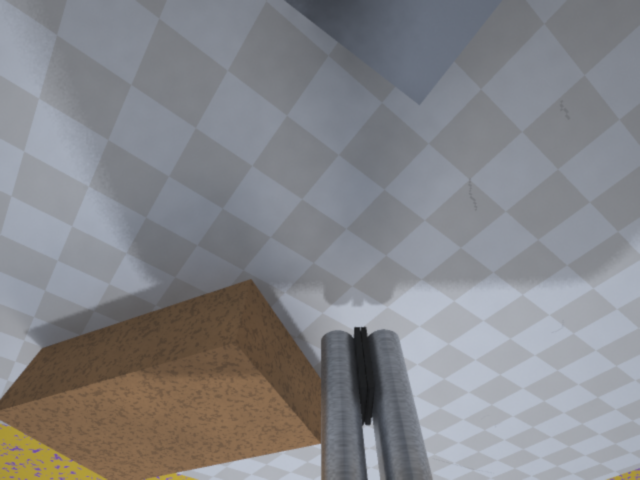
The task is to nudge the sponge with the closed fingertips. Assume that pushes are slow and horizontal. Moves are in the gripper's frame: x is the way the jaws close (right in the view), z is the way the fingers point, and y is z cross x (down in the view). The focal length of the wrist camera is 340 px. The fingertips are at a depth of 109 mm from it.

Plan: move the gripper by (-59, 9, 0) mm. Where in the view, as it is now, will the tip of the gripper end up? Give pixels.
(183, 366)

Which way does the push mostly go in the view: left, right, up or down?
left

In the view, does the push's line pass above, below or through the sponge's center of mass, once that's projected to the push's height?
Above it

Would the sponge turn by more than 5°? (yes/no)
yes
